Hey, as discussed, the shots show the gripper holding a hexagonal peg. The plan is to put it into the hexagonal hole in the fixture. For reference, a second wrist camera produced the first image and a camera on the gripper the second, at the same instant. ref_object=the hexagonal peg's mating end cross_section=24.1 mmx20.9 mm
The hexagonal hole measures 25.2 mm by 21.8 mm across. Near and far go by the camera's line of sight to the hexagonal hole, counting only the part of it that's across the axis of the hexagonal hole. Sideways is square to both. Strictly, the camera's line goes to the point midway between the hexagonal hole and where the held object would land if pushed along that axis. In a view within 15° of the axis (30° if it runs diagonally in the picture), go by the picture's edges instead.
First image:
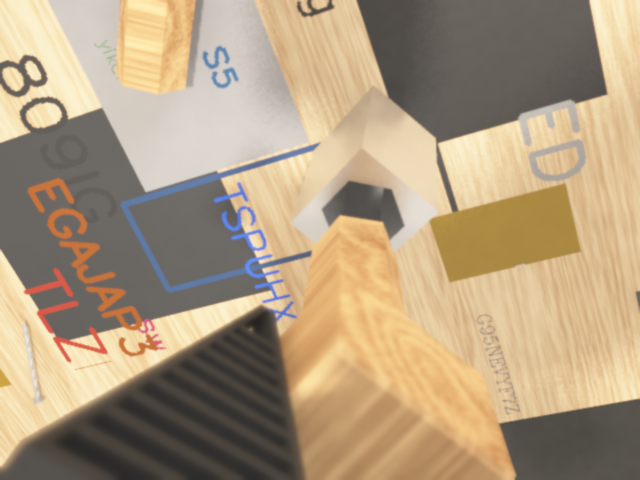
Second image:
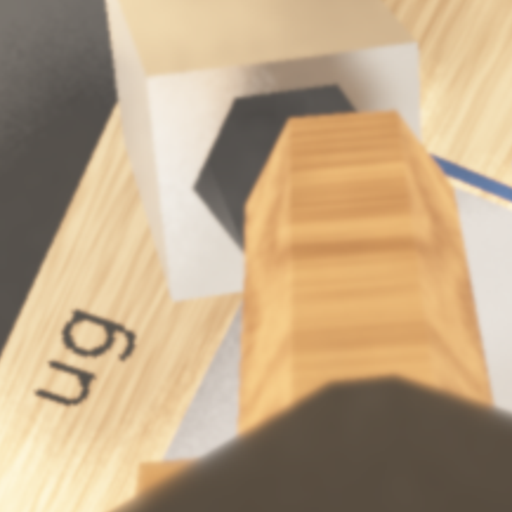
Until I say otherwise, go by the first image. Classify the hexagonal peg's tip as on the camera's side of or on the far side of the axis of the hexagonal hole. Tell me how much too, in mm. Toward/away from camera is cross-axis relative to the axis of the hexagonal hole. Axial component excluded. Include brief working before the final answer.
The first image: tip at (355,253), hexagonal hole at (363,217)
The second image: tip at (350,196), hexagonal hole at (292,174)
Let g be the gap along the axis, d the offset away from the first image's camera, and s the offset to the right in the first image
s ≈ -0.7 mm
In the first image it looks 10.5 mm out along the axis: 0.47 g + 0.88 d = 10.5
In the second image it looks 4.7 mm across the axis (right is positive): 0.98 d - 0.21 s = 4.7
Solving: g = 13.6 mm, d = 4.6 mm
=> 4.6 mm to the far side
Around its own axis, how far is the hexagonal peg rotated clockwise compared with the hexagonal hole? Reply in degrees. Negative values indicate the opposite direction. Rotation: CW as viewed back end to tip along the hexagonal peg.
-2
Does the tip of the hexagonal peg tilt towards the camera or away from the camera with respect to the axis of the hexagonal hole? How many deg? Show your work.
If it were straight, the hexagonal peg would be seen about 31° from end-on
It's seen about 20° from end-on
Its back end leans 31 - 20 = 11° towards the camera, so its tip points away from the camera
=> 11° away
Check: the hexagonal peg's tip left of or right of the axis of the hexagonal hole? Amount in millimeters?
0.7 mm left
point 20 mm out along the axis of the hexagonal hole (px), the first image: (358,251)
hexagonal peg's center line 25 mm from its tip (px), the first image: (354,287)
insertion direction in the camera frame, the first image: [0.12, -0.49, 0.86]
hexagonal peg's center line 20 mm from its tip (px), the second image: (356,282)
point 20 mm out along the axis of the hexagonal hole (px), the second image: (326,239)
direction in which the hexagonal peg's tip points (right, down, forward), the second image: [-0.02, -0.51, 0.86]
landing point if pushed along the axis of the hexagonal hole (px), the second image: (326,154)
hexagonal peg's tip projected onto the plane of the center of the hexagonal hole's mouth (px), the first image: (358,230)
